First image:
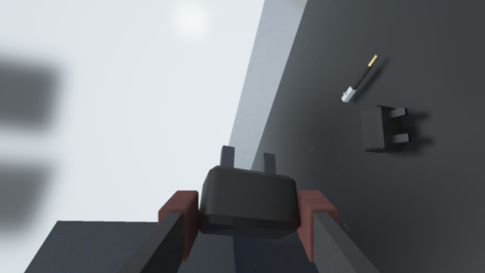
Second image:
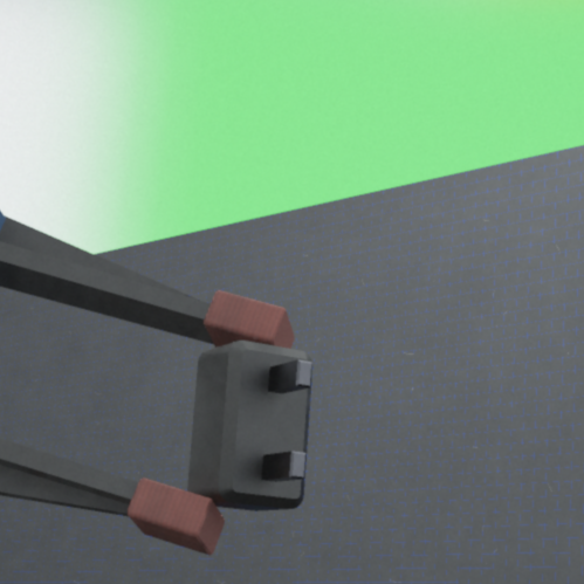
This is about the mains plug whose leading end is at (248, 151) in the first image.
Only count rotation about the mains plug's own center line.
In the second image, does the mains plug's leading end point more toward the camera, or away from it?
Toward

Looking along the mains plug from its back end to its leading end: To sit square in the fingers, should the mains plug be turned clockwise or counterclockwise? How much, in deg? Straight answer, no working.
18° counterclockwise
